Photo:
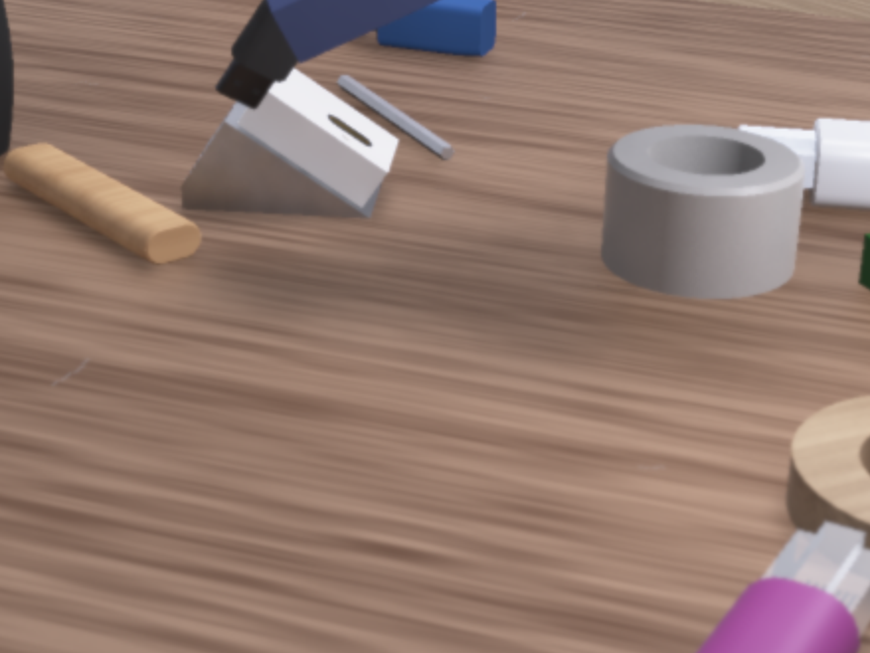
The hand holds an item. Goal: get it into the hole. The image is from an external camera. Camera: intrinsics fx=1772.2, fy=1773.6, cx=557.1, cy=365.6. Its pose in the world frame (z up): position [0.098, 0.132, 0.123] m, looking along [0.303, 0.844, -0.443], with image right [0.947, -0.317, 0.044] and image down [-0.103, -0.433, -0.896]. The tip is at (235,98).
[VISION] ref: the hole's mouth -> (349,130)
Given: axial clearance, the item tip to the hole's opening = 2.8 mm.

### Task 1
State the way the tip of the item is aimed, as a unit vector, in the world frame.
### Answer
[-0.51, 0.20, -0.83]
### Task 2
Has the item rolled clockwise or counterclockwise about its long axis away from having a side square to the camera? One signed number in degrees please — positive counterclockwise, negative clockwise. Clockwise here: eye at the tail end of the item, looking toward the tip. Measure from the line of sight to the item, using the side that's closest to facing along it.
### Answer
23
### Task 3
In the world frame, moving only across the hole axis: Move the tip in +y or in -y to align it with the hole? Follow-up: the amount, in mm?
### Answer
+y, 18.9 mm
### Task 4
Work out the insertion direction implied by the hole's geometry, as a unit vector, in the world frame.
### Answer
[-0.52, 0.19, -0.83]
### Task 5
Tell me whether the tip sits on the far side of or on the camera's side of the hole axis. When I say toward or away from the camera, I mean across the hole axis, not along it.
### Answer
camera's side
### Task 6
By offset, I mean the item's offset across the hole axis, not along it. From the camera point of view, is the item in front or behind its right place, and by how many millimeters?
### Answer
In front, 27.4 mm
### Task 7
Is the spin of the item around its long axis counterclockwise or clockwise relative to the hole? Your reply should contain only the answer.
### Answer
counterclockwise
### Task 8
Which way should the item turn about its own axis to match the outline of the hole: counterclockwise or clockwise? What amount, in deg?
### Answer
clockwise, 22°
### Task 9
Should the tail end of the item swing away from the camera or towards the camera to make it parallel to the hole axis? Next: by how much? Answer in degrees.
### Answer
away, 1°
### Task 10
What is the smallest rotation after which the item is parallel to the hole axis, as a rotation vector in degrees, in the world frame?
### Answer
[-1, 0, 1]
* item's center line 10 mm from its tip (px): (266,52)
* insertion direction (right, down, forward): [-0.59, 0.72, 0.37]
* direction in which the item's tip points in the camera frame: [-0.59, 0.71, 0.39]
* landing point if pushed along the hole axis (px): (227,111)
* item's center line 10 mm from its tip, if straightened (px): (266,52)
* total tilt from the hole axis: 1°
